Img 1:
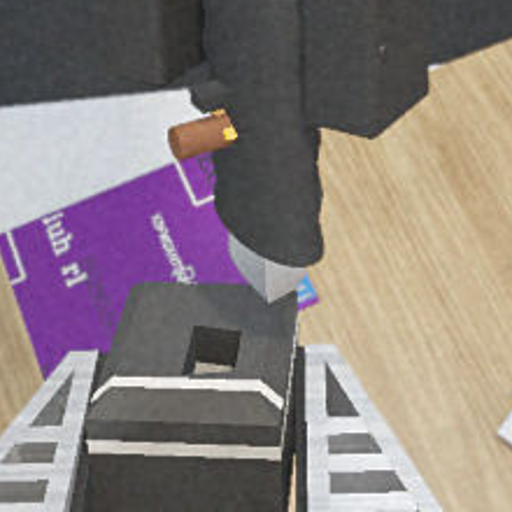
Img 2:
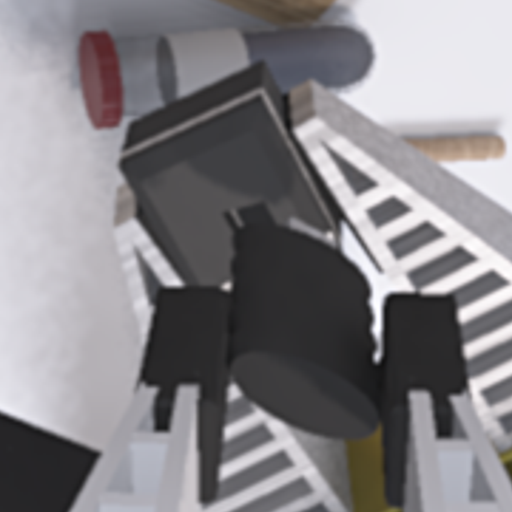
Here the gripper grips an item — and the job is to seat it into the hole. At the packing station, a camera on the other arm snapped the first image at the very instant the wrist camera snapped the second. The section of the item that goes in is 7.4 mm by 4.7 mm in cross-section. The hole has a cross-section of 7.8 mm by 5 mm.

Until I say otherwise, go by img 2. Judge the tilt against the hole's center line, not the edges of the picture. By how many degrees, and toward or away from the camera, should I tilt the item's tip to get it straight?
2 degrees, away from the camera.
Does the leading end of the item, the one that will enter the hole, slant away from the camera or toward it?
toward
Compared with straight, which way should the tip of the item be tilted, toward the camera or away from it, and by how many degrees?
Away from the camera, 2°
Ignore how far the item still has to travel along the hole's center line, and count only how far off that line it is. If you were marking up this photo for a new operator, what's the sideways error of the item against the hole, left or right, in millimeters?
Right, 5.1 mm
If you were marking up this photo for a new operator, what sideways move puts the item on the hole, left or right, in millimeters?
Left, 5.1 mm
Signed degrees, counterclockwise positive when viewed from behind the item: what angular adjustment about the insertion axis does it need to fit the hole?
-34
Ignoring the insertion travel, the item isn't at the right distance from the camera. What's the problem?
It's too close to the camera.
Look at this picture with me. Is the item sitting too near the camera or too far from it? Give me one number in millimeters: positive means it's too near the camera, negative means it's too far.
+3.0 mm
